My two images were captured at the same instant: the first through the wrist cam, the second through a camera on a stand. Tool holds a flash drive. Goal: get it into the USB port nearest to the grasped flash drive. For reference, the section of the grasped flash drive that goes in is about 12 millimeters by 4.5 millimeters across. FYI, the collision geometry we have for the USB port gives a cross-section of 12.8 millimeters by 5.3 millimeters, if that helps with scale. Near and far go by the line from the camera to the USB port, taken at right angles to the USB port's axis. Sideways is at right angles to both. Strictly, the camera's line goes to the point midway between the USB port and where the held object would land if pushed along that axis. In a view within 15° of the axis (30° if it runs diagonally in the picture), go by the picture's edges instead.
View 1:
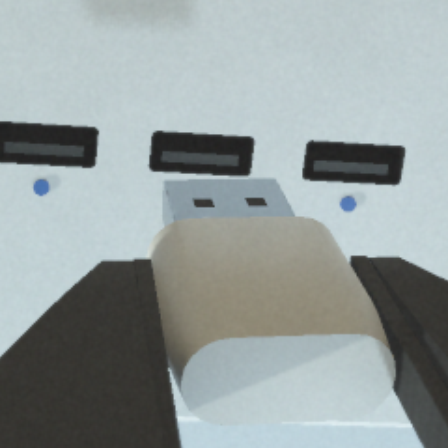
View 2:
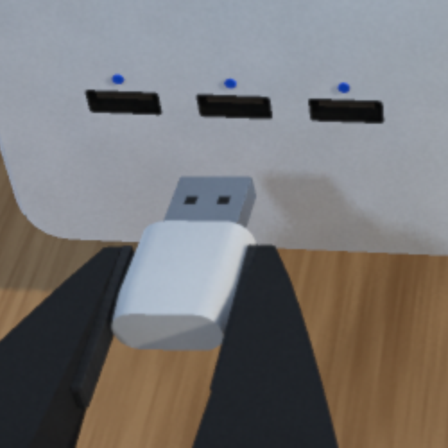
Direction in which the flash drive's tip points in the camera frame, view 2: [0.08, -0.58, 0.81]
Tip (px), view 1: [218, 197]
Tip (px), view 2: [218, 186]
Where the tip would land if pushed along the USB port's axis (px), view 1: [196, 141]
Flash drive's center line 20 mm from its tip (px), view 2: [186, 276]
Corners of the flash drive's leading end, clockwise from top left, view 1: [162, 179], [276, 177], [273, 216], [161, 218]
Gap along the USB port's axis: 17.3 mm
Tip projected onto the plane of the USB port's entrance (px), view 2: [240, 113]
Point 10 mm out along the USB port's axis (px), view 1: [214, 185]
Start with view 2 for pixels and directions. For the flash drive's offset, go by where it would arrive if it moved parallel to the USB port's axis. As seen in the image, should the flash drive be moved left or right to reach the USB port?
Left
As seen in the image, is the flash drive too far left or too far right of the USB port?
Too far right
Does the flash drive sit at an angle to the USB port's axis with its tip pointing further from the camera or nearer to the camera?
Further
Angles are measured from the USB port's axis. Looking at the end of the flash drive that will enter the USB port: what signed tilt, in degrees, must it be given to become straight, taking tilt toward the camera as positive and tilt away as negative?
2.2°
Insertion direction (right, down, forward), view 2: [0.06, -0.62, 0.78]
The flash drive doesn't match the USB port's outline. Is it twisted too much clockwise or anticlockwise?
anticlockwise
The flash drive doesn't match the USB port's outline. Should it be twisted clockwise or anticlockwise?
clockwise
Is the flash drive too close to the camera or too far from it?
Too far
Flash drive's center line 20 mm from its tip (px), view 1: [258, 301]
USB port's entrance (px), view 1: [201, 154]
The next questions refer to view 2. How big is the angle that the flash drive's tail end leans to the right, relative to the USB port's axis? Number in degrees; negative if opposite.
-2.0
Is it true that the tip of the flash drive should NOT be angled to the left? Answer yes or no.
no
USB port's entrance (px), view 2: [234, 106]
